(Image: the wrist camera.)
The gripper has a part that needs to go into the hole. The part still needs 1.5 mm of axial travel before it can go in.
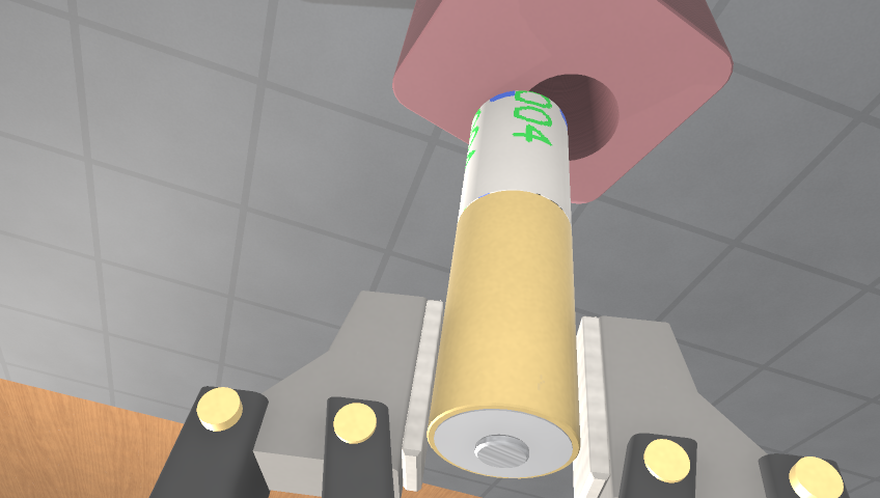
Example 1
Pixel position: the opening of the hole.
(566, 120)

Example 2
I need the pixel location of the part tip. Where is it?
(518, 131)

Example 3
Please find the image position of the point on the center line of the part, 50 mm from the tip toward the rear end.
(507, 344)

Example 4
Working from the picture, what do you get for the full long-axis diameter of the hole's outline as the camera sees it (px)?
104 px

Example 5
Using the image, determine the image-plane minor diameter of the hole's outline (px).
86 px

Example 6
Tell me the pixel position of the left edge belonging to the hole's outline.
(515, 123)

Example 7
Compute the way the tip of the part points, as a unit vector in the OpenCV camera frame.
[0.12, -0.71, 0.69]

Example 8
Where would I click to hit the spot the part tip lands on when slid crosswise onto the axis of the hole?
(567, 124)

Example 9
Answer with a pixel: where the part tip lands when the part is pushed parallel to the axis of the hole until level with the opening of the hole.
(518, 127)

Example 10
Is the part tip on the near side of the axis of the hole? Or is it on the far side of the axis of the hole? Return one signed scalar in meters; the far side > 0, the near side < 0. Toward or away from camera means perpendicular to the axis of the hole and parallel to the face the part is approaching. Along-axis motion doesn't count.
0.0010

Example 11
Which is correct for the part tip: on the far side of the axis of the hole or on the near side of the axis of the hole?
far side

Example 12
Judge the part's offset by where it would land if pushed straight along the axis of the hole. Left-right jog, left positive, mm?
-9.0 mm

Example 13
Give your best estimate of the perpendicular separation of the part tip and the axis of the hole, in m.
0.0091 m
